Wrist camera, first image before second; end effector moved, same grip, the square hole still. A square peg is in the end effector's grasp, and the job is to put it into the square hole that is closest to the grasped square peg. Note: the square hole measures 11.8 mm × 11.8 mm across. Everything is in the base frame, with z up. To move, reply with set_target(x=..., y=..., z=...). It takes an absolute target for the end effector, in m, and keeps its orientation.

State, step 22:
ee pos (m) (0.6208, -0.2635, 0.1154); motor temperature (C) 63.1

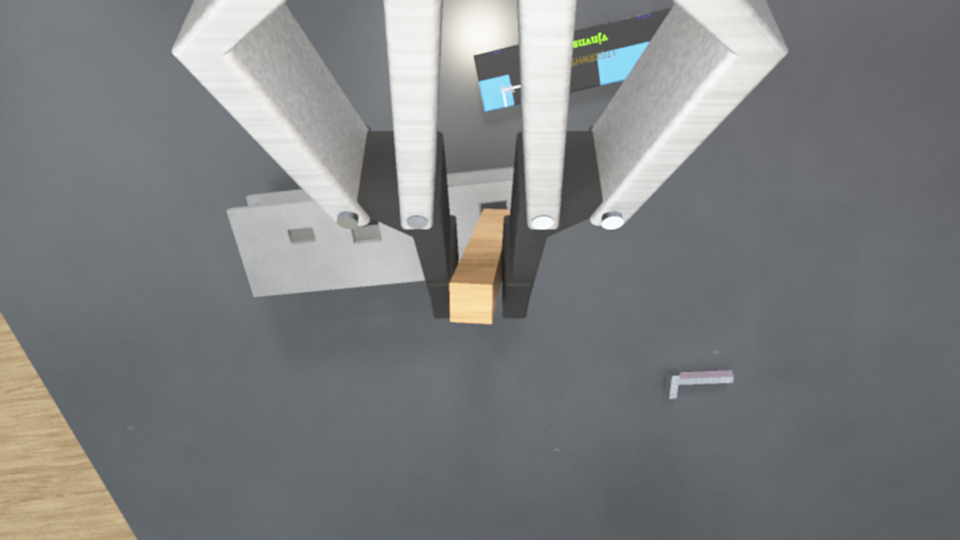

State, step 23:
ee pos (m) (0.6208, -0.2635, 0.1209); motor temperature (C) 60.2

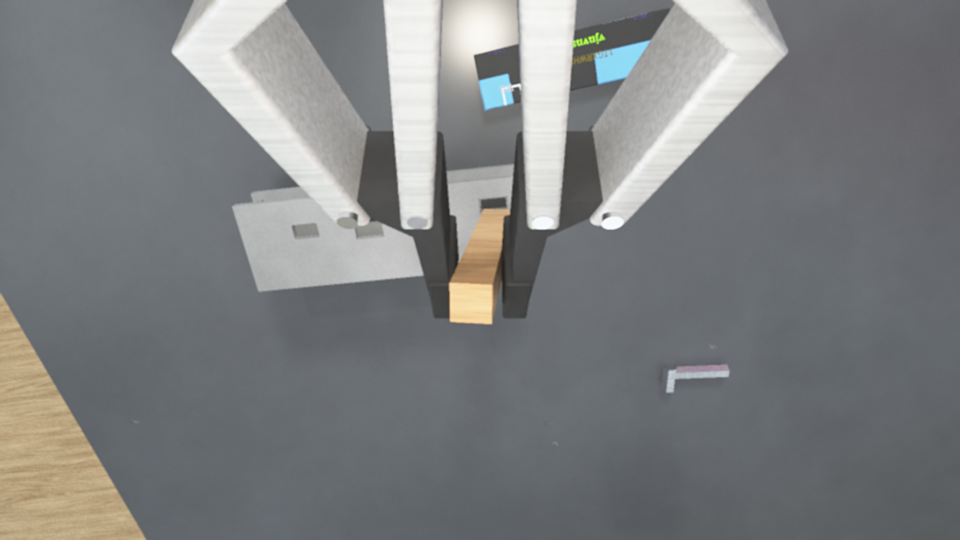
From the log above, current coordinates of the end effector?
(0.6208, -0.2635, 0.1209)

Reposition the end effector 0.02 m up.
set_target(x=0.6208, y=-0.2635, z=0.1409)
